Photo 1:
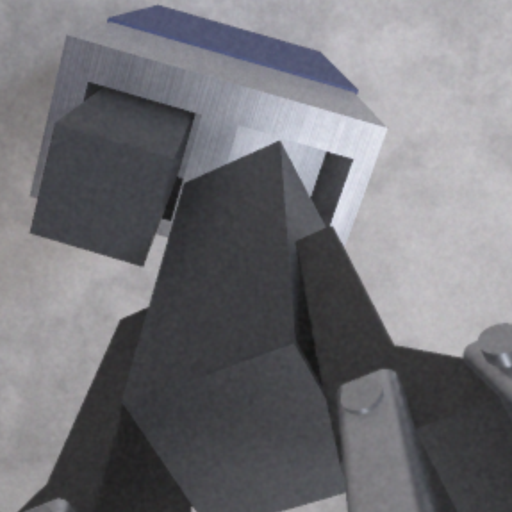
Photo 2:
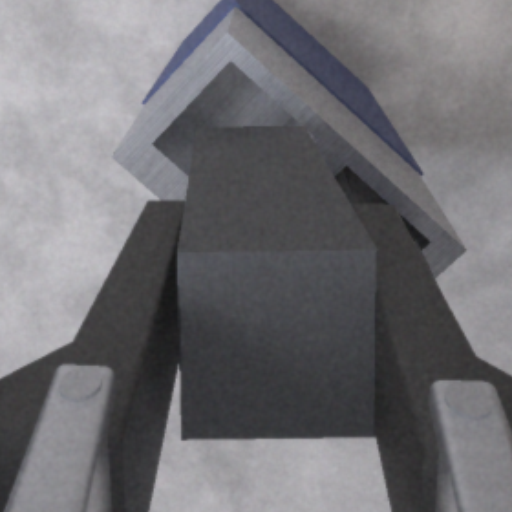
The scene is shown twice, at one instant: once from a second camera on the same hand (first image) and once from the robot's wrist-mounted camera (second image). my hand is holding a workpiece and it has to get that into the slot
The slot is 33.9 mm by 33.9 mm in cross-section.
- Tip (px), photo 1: (255, 205)
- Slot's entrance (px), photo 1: (278, 196)
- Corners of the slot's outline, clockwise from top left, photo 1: (238, 125), (353, 159), (316, 264), (206, 231)
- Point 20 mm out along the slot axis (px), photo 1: (281, 223)
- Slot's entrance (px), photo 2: (234, 142)
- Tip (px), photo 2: (250, 178)
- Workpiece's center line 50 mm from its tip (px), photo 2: (264, 265)
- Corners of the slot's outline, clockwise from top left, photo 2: (230, 60), (318, 140), (237, 220), (151, 144)
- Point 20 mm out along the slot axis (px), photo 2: (230, 169)
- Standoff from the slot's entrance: 13.5 mm
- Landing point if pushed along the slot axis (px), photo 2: (251, 159)
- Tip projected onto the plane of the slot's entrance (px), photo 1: (254, 188)
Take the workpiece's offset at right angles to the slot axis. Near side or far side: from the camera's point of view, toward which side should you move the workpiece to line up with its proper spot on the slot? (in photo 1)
Far side
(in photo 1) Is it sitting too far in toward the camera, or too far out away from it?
Too far in toward the camera
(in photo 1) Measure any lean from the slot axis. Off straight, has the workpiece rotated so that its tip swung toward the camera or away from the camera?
Toward the camera
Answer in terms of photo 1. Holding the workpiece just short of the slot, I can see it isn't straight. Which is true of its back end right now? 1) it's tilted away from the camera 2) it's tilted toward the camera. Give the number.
1
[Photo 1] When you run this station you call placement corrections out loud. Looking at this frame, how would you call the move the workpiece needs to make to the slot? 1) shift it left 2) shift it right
2
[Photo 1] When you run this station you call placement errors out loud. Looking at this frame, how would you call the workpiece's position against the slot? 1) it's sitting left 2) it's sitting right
1
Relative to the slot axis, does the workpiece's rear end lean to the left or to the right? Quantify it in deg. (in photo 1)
Left, 1.7 degrees
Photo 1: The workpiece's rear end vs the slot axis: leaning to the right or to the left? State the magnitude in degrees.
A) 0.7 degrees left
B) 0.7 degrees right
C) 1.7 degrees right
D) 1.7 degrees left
D
